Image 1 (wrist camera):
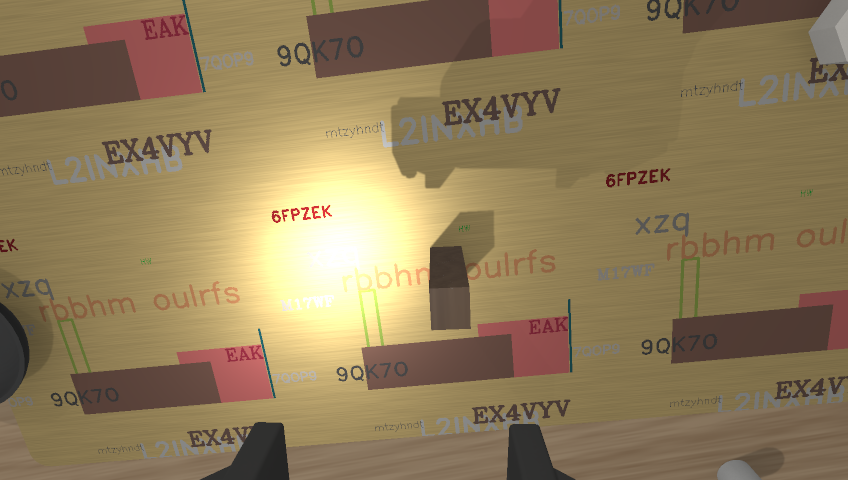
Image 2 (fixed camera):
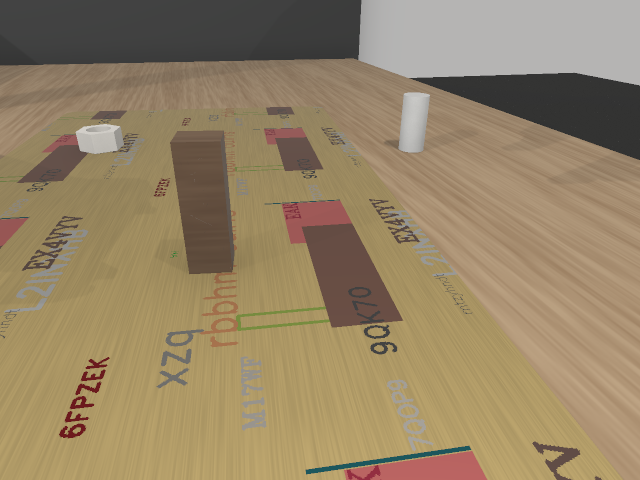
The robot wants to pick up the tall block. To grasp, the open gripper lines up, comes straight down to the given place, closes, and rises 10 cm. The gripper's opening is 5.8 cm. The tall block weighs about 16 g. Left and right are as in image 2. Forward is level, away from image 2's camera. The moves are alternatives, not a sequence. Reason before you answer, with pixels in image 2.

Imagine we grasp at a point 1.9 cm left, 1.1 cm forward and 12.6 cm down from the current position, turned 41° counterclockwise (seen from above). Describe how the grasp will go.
Open fingertips: [132, 182] and [193, 217]
Their height above the table: 3.9 cm
Way in: clear.
The fingers overlap it by 2.8 cm from their tips.
They meet a corner or a slope.
That's too steep for friction to hold.
Answer: It slips out as the fingers close.

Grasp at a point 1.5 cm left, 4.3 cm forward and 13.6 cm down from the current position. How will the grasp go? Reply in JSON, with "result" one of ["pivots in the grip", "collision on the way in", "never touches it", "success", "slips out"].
Open fingertips: [198, 173] and [178, 215]
Their height above the table: 2.9 cm
Way in: a finger hits the tall block at [187, 142].
Answer: {"result": "collision on the way in"}
